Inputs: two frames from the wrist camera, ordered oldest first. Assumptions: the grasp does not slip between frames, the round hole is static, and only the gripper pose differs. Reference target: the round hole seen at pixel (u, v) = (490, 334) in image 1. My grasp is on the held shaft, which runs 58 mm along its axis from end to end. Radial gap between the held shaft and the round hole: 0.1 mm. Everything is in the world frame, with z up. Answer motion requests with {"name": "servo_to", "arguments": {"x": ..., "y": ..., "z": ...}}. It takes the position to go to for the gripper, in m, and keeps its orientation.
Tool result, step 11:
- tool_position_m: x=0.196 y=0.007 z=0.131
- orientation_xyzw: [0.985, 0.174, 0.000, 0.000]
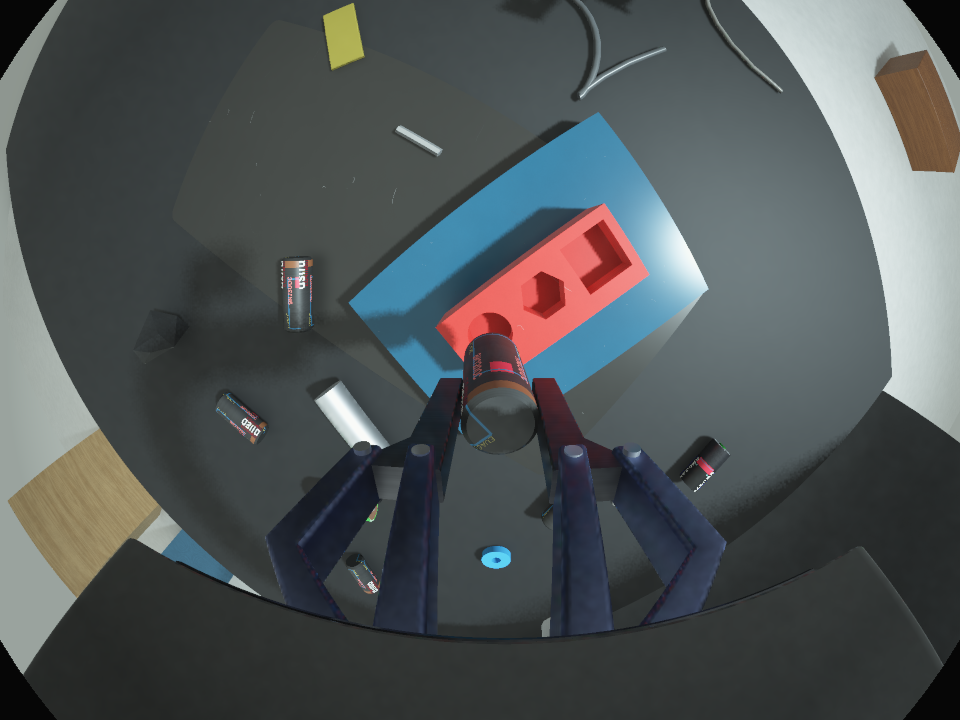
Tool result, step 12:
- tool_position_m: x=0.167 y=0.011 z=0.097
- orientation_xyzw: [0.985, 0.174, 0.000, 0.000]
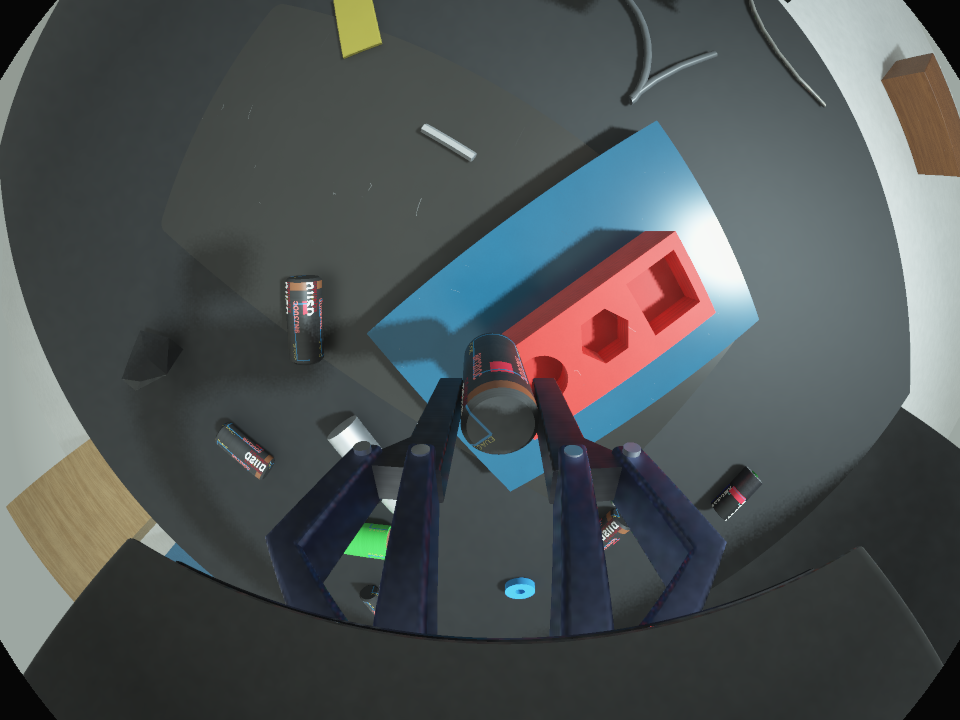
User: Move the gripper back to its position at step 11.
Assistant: {"name": "servo_to", "arguments": {"x": 0.196, "y": 0.007, "z": 0.131}}
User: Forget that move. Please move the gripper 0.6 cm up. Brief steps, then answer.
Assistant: Now at x=0.167 y=0.011 z=0.097
Move by x=0.000 y=0.000 z=0.006
x: 0.167 + 0.000 = 0.167
y: 0.011 + 0.000 = 0.011
z: 0.097 + 0.006 = 0.103
Final answer: {"name": "servo_to", "arguments": {"x": 0.167, "y": 0.011, "z": 0.103}}
